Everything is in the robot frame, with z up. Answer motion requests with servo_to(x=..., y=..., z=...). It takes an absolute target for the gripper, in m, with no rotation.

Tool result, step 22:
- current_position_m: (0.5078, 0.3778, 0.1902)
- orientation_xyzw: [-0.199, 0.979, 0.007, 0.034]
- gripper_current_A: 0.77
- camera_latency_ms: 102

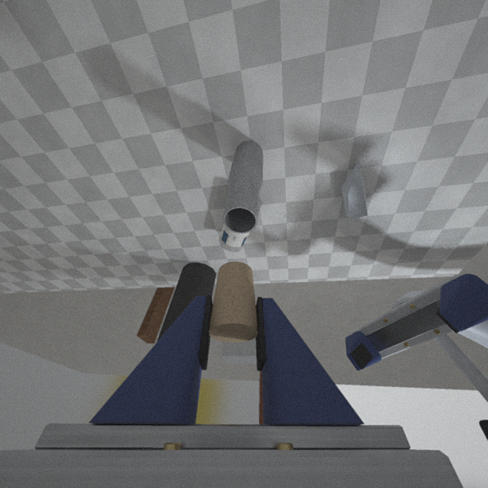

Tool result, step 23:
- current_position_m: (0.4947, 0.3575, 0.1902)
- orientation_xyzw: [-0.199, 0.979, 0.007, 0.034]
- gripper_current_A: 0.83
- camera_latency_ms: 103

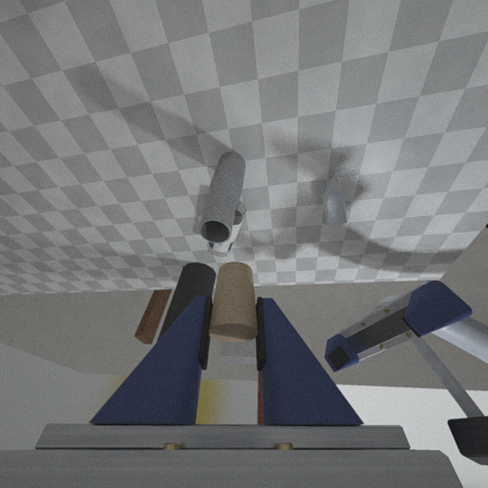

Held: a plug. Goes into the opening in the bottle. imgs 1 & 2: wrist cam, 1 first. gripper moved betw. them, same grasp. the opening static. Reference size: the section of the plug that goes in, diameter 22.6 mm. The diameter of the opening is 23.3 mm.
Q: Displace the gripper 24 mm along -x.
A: servo_to(x=0.4707, y=0.3575, z=0.1902)
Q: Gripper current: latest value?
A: 0.83 A
